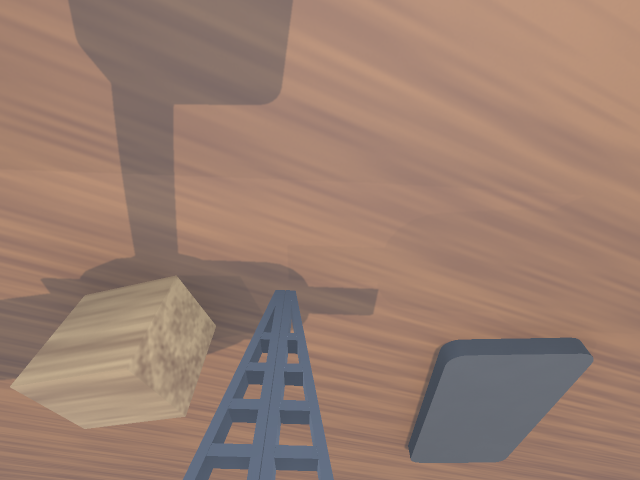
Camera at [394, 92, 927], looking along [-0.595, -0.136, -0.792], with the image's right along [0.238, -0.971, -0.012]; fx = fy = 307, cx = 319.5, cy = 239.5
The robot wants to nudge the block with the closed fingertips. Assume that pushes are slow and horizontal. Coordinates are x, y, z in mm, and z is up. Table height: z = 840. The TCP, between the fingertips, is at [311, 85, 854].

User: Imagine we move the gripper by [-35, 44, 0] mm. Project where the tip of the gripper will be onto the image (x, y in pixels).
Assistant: [161, 335]

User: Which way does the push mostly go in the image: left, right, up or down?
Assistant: left

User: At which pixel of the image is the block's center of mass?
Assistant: [131, 351]

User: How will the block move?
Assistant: It slides along with almost no turn.

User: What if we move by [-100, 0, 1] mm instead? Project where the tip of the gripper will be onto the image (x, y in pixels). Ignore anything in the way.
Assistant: [253, 419]

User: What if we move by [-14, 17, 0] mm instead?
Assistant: [233, 314]

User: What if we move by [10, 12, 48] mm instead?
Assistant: [210, 431]
